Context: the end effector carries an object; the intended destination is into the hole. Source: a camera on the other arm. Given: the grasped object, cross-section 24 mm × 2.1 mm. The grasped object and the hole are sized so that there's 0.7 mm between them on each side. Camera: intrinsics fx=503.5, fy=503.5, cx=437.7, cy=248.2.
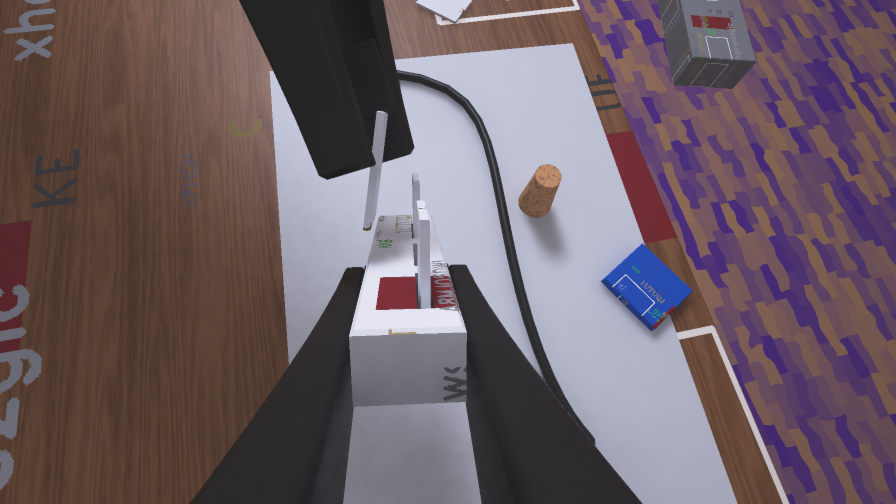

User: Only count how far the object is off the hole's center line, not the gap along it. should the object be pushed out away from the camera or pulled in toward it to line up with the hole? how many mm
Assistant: pulled in toward the camera, 2.9 mm

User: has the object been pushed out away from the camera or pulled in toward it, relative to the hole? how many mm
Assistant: pushed out away from the camera, 2.9 mm

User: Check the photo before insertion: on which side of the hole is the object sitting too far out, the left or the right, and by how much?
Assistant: The left, 14.4 mm

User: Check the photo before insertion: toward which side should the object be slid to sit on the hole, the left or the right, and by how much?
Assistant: The right, 14.4 mm

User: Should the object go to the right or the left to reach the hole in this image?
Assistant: The right

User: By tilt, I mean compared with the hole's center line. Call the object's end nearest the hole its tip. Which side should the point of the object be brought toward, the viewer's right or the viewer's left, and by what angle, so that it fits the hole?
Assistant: The viewer's right, 8.9°
